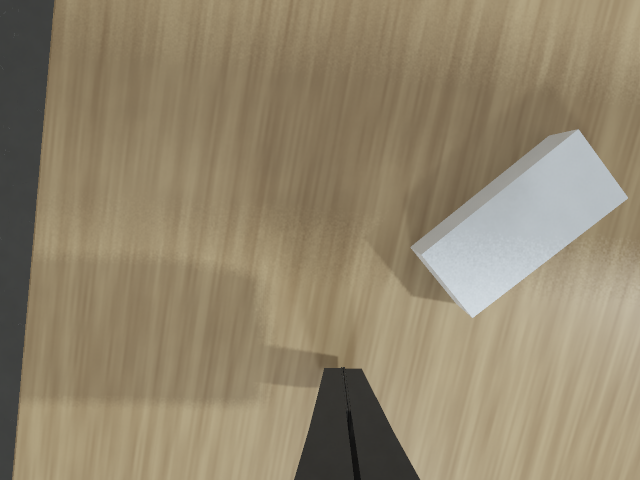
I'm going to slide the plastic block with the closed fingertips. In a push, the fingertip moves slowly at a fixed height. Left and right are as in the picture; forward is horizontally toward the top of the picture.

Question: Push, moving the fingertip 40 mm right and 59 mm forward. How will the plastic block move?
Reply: It slides, and turns clockwise by about 20° (seen from above).
